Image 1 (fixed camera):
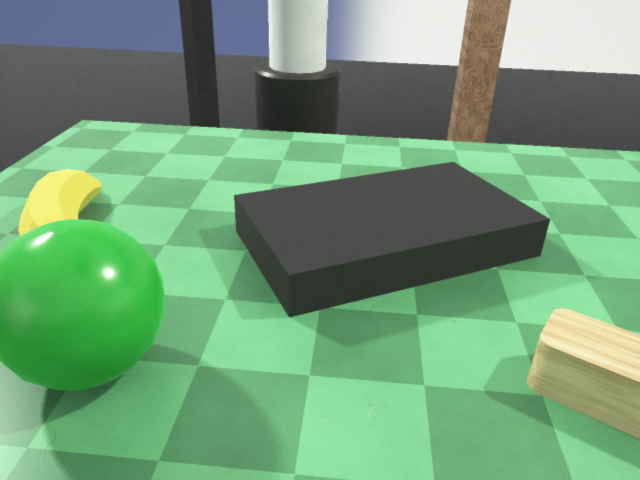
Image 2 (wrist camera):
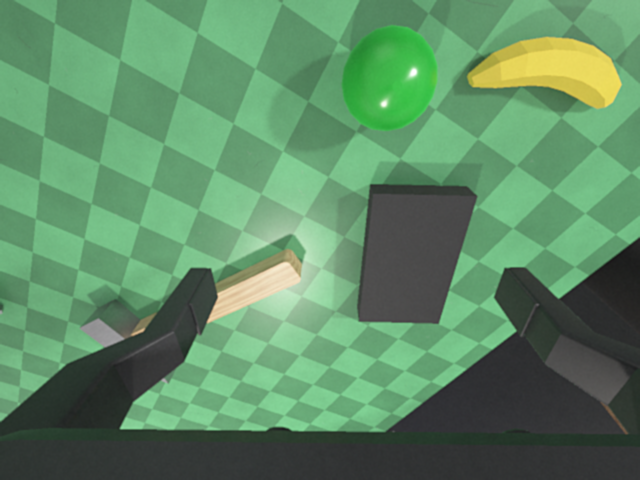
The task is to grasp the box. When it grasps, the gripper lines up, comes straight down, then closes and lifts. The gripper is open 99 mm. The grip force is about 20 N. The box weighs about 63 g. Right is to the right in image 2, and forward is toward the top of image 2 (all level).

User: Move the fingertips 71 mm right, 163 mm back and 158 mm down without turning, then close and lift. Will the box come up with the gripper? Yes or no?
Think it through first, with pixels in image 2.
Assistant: Open fingertips: [354, 309] and [447, 309]
Their height above the table: 6 mm
Way in: clear.
The fingers overlap it by 16 mm from their tips.
Width at the pads: 81 mm
Once gripped, the pads press on it head-on.
Weight: about 63 g
Center of mass: [407, 260], 68 mm horizontally from the middle of where it's gripped
The pads can hold that.
Answer: Yes

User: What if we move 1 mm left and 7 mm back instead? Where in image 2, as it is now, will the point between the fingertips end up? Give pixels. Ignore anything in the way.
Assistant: [351, 297]

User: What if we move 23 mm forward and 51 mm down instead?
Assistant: [349, 171]

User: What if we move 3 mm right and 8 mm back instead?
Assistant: [363, 300]

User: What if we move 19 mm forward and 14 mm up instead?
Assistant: [363, 260]

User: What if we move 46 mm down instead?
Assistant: [347, 221]

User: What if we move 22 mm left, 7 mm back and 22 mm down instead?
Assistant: [297, 262]

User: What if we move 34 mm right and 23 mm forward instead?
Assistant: [471, 224]
